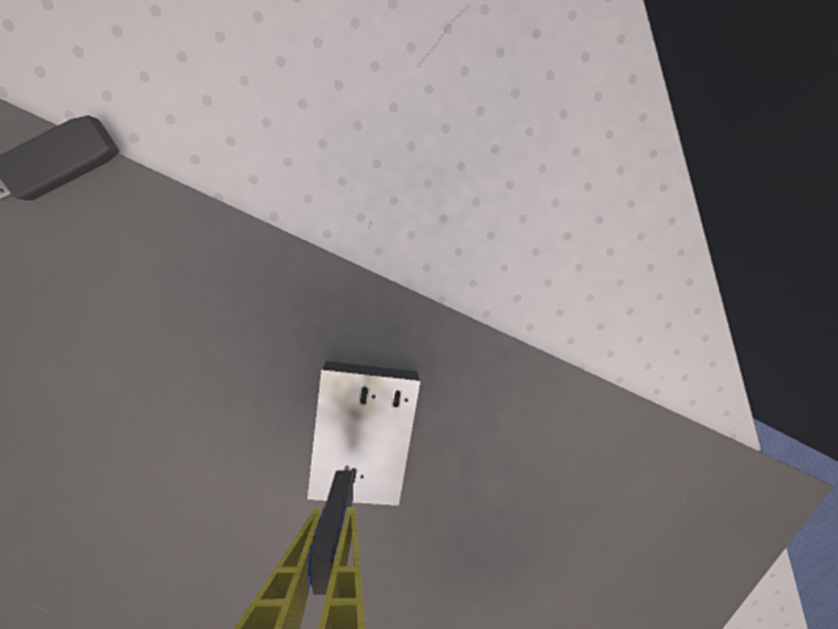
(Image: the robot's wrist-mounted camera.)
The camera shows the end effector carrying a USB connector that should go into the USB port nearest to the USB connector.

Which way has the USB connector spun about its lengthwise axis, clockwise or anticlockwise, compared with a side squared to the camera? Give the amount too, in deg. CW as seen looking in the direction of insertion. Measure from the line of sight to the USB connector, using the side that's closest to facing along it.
Anticlockwise, 14°
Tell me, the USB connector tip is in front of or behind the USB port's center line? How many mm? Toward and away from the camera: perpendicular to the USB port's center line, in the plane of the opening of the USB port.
In front, 9.6 mm
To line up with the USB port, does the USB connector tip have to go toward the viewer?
No
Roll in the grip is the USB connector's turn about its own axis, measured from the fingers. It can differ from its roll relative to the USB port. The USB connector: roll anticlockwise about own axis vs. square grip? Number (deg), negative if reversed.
0
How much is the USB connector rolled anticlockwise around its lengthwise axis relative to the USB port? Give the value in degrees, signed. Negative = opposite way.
8
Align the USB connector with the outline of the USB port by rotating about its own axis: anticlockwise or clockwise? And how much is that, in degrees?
Clockwise, 8°
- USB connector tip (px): (347, 473)
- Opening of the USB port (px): (353, 475)
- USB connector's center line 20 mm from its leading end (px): (338, 509)
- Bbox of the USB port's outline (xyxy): [349, 467, 356, 483]
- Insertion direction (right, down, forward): [-0.09, -0.23, 0.97]
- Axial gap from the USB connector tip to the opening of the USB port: 11.2 mm
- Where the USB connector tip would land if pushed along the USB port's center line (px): (349, 457)
